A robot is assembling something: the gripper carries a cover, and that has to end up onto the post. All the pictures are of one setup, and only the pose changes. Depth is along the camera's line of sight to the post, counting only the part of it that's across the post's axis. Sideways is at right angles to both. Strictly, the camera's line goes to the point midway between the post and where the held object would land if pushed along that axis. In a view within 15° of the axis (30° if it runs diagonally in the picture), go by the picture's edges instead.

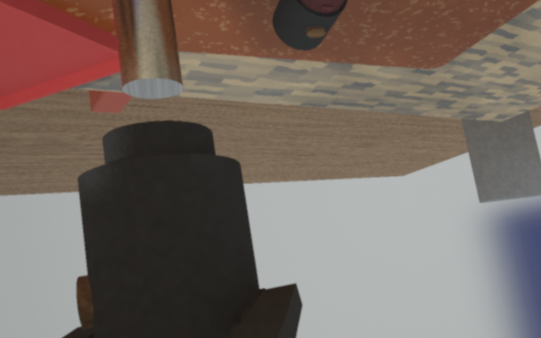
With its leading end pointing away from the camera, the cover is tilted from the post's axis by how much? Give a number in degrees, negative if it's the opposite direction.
0

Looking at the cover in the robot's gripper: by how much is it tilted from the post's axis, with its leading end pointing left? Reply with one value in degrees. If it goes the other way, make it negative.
0
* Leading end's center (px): [159, 136]
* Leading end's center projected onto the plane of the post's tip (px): [153, 88]

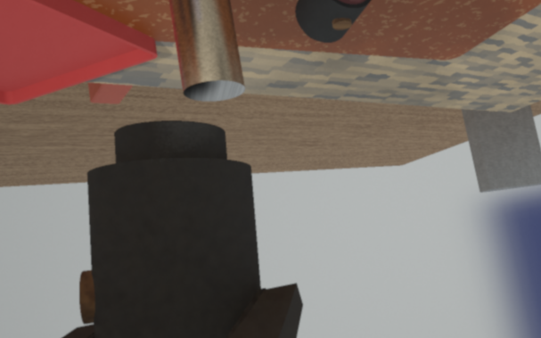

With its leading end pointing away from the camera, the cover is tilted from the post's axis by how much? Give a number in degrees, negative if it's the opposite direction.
-3

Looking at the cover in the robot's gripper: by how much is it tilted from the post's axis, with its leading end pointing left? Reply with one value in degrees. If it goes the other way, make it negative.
-4
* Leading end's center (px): [172, 132]
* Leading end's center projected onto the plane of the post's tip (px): [168, 109]

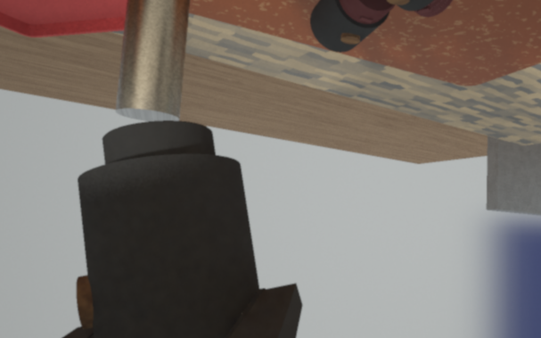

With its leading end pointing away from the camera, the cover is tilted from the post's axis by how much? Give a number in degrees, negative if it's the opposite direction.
+8

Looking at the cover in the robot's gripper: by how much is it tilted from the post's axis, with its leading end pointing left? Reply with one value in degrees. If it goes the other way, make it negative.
+11
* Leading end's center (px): [159, 136]
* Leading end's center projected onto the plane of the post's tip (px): [161, 119]

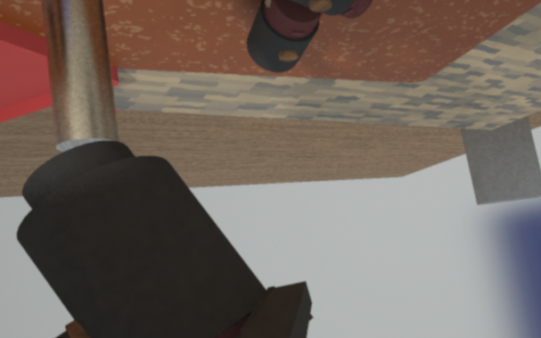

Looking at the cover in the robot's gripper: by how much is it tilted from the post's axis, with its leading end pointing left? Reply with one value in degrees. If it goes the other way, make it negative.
+24
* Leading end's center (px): [79, 171]
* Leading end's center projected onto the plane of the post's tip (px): [75, 142]

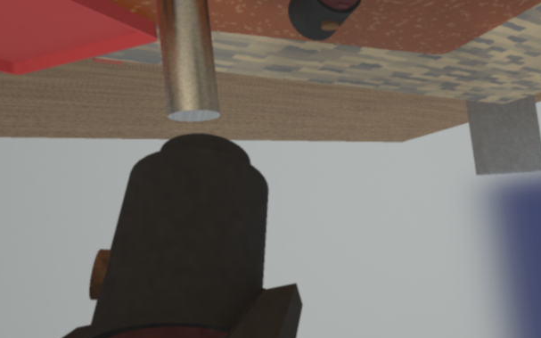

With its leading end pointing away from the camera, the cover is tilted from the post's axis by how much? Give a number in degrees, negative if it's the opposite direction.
+28

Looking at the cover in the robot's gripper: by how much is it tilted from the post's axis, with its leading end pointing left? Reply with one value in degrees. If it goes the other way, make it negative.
-11
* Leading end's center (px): [206, 160]
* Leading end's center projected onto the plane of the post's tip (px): [201, 117]

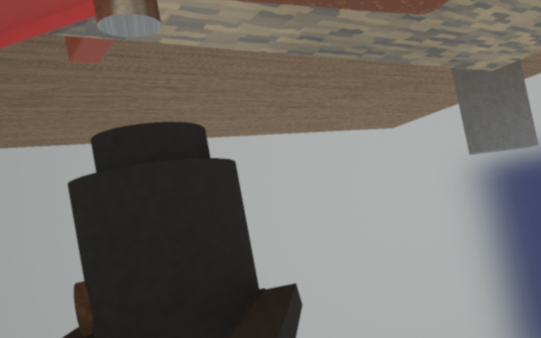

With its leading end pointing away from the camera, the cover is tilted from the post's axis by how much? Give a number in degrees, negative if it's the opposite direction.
0

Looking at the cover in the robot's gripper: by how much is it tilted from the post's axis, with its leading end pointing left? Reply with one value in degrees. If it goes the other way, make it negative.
0
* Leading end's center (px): [150, 134]
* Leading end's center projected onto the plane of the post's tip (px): [130, 26]

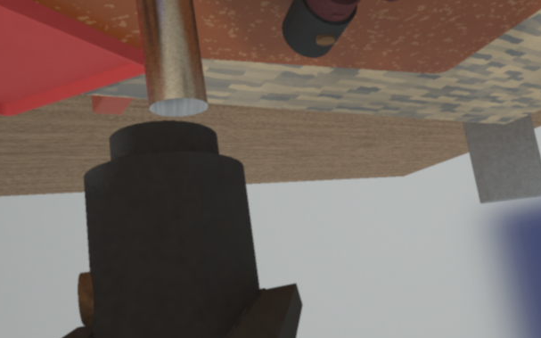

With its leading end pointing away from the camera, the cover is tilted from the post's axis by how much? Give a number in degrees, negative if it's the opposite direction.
+3

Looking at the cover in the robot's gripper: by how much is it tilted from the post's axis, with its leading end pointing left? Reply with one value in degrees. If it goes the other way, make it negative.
-1
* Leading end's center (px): [165, 137]
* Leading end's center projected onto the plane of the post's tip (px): [162, 111]

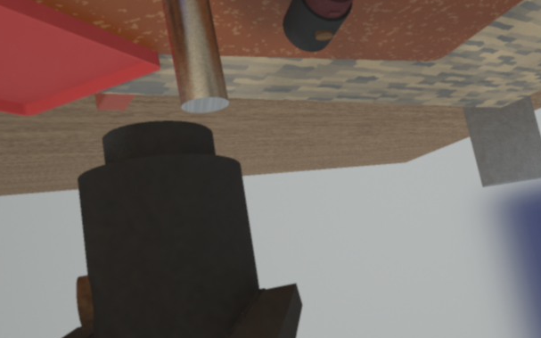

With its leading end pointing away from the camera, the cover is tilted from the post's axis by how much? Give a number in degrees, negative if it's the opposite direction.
+1

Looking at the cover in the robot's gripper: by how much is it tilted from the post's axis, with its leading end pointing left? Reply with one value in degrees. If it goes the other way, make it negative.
-2
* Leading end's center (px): [159, 136]
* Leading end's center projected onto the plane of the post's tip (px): [150, 80]
